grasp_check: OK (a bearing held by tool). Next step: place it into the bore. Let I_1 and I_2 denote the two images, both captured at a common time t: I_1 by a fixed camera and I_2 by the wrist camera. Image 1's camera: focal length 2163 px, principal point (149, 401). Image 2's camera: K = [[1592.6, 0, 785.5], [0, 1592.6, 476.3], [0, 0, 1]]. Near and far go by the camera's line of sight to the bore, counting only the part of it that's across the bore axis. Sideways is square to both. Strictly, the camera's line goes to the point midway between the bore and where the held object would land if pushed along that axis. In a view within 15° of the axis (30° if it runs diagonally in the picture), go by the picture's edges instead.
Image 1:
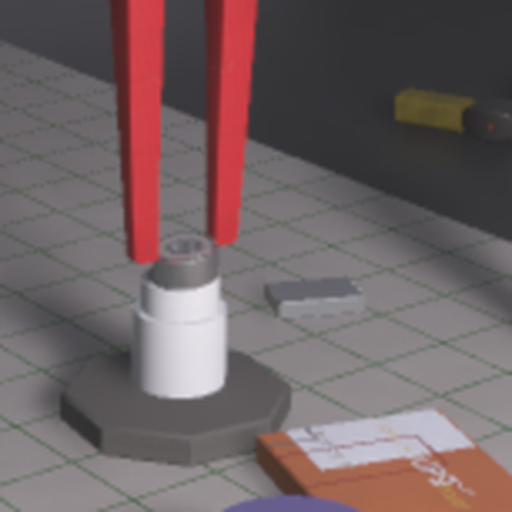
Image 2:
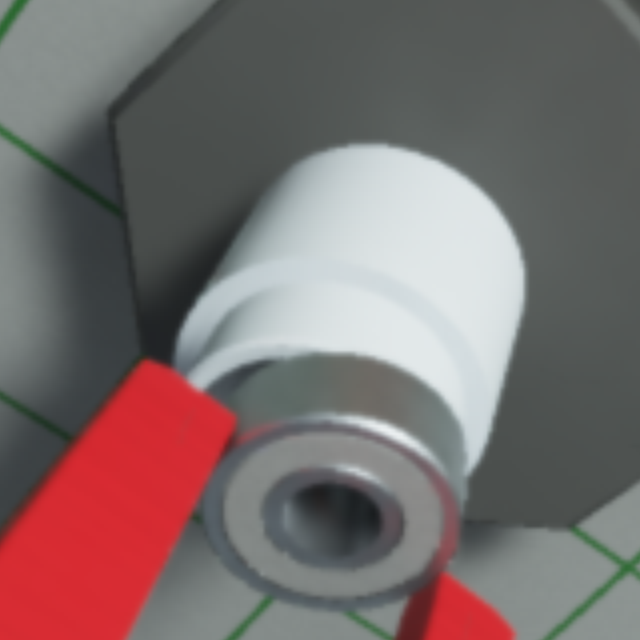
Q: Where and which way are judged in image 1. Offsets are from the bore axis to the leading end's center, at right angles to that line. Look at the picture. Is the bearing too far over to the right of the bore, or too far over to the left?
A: right

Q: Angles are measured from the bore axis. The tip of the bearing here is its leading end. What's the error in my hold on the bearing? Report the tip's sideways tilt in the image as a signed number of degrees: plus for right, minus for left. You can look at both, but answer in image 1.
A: 4°

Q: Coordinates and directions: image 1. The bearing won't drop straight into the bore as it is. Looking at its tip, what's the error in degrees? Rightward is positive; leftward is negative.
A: +4°

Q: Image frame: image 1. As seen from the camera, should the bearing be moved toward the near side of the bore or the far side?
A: far

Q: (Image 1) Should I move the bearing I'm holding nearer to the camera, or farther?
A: I should move it farther.

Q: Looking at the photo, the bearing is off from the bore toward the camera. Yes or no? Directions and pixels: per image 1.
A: Yes

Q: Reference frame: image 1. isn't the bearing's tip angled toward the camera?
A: no

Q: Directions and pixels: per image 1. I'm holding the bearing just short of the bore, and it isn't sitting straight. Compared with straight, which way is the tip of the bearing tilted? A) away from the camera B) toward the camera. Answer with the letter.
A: A

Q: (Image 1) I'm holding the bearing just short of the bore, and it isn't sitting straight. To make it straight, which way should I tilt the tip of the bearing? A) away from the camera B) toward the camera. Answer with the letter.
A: B
